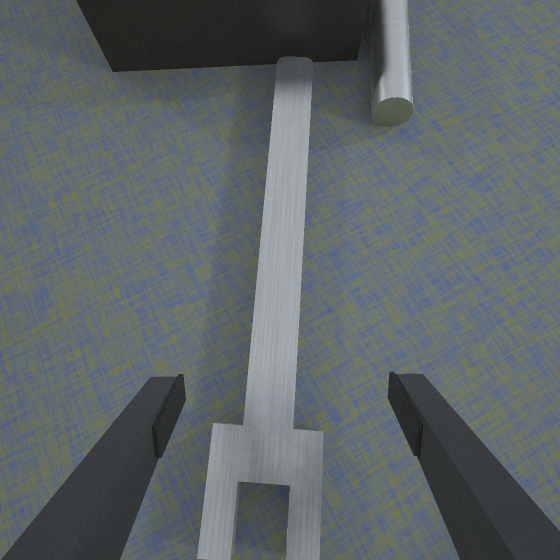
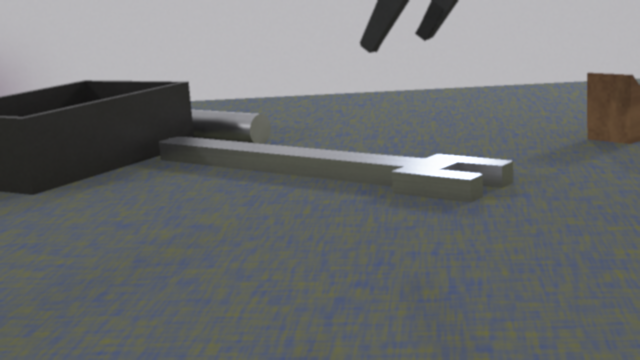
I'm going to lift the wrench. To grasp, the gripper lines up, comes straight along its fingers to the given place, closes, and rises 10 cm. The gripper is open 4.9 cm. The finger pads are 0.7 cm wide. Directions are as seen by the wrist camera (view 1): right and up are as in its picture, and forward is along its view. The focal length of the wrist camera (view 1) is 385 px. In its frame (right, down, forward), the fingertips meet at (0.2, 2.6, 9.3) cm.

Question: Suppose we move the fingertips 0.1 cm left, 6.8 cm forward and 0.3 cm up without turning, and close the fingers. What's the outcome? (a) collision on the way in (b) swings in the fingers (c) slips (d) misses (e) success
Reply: e

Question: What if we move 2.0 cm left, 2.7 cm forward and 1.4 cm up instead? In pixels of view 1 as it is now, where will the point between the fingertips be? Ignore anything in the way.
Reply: (219, 316)

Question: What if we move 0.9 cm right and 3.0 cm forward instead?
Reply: (313, 359)

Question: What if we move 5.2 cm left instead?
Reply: (70, 385)

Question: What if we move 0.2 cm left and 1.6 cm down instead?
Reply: (276, 453)

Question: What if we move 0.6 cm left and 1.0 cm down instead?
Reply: (259, 426)

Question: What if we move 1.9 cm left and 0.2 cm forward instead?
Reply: (209, 383)
